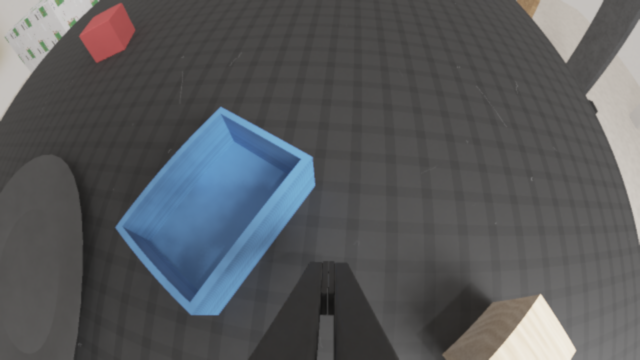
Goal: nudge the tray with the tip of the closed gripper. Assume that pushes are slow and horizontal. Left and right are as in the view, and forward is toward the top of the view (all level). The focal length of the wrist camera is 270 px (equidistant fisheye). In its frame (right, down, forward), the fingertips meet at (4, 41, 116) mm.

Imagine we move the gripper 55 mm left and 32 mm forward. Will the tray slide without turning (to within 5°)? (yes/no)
yes

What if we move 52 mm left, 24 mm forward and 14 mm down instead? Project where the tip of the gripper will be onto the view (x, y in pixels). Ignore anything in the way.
(233, 229)

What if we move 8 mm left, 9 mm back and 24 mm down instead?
(313, 294)

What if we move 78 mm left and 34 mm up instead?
(132, 245)

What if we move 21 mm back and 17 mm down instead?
(328, 316)
